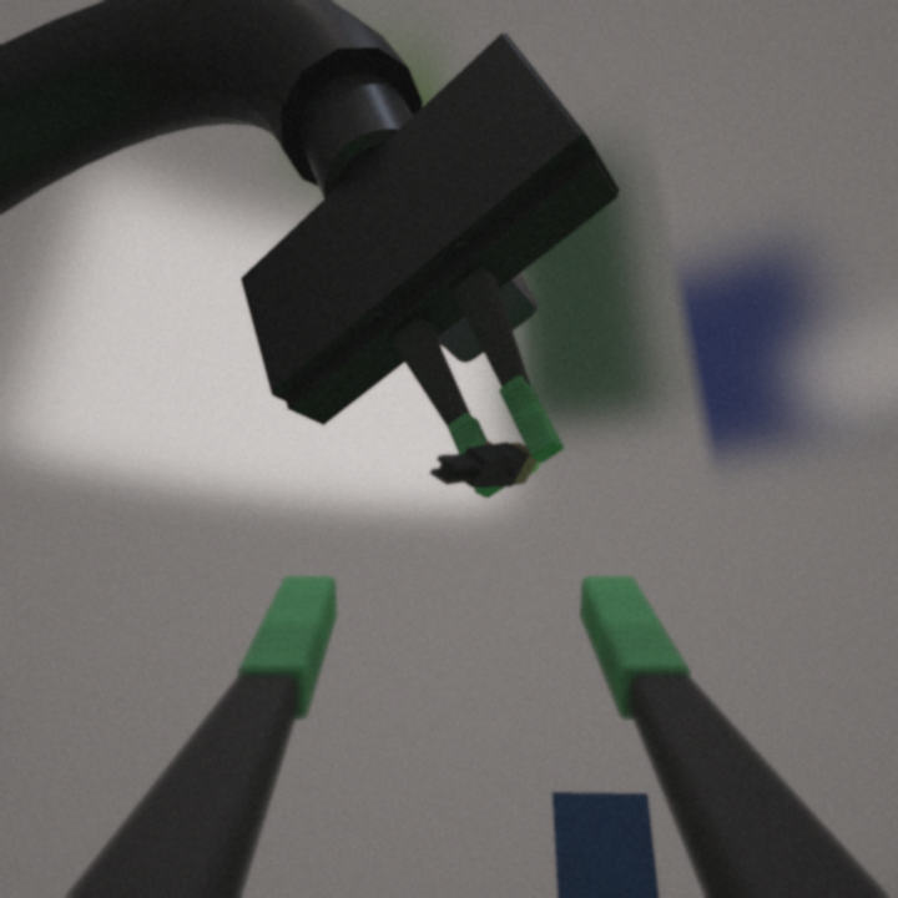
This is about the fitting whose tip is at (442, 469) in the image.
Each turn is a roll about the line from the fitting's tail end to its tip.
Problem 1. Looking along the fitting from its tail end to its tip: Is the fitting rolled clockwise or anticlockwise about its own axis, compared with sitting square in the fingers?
Clockwise

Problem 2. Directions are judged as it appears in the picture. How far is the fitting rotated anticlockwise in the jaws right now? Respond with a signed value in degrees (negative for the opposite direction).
27

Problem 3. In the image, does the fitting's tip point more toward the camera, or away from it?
Toward

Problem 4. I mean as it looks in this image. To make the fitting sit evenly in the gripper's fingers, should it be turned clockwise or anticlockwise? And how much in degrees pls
Clockwise, 27°

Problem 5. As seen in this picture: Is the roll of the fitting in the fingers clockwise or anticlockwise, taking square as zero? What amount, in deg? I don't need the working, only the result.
Anticlockwise, 27°
